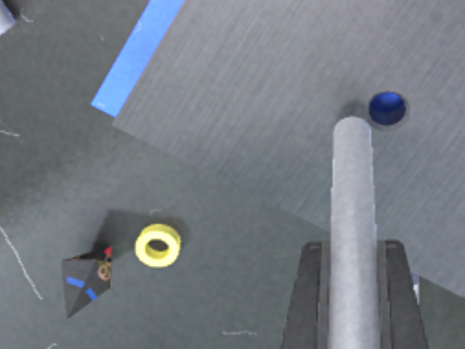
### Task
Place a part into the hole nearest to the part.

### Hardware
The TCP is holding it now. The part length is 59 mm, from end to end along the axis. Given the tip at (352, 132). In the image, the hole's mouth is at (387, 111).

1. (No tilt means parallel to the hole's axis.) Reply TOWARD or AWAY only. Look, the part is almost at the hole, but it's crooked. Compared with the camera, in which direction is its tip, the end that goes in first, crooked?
TOWARD

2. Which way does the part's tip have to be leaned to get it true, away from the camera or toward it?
Away

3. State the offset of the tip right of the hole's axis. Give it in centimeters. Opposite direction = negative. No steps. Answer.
-0.80

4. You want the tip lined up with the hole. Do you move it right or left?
Right
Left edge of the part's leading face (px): (334, 133)
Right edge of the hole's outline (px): (406, 110)
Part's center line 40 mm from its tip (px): (353, 300)
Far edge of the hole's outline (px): (388, 128)
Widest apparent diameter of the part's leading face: 37 px
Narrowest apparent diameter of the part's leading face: 30 px
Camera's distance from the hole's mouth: 15.5 cm

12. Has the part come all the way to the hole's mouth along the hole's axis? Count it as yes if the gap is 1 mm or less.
No
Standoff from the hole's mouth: 0.68 cm
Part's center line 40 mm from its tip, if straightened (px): (353, 283)
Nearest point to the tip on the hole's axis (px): (389, 129)
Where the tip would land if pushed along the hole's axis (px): (352, 114)
